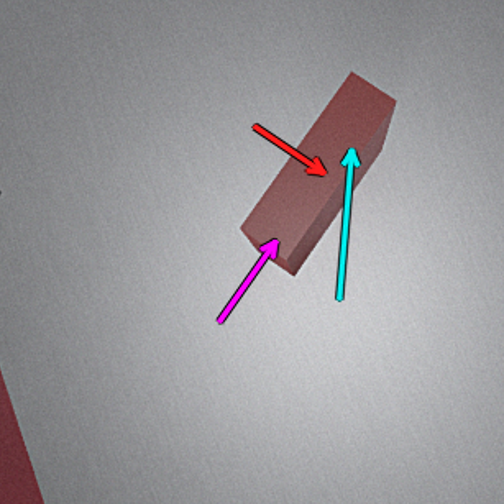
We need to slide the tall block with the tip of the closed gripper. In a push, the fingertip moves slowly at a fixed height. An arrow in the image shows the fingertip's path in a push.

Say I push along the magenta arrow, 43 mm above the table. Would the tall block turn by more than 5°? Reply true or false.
false
